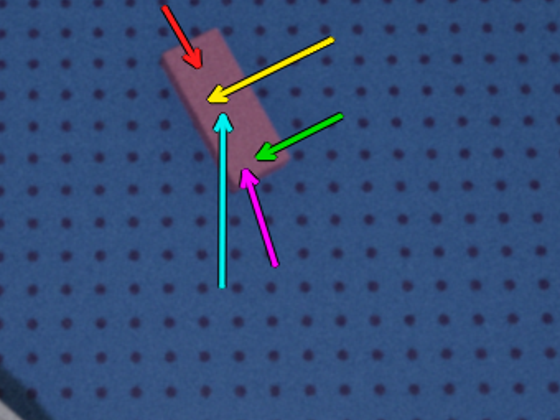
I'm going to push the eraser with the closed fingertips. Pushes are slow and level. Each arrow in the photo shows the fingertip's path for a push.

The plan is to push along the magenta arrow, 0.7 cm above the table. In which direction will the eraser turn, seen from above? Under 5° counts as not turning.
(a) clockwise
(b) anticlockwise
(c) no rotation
c
